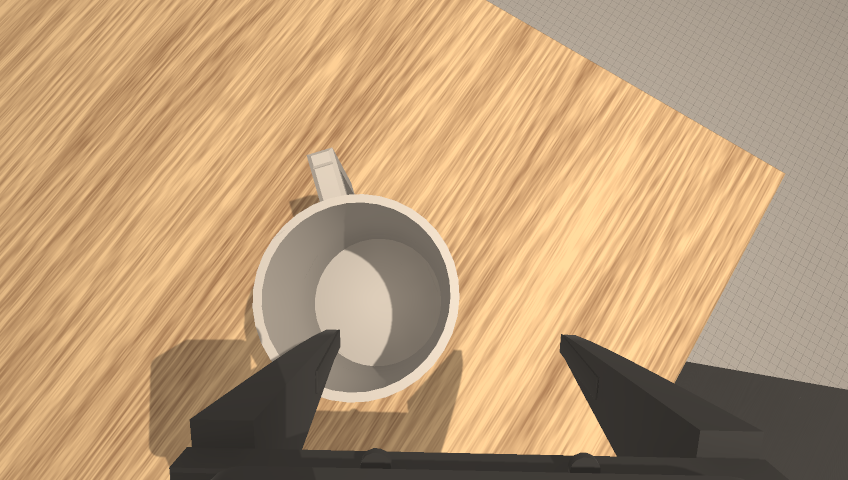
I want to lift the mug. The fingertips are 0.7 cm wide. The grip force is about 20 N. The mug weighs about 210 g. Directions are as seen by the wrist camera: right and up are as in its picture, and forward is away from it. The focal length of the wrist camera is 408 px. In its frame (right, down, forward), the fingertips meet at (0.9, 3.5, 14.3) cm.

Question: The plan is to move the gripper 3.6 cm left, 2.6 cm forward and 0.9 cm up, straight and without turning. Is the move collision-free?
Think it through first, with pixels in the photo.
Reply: Path of the gripper's tip: (450, 340) to (360, 304)
Height above the table: 9.6 cm to 7.2 cm
After 3.3 cm, a finger hits the mug at (265, 327).
Answer: No.
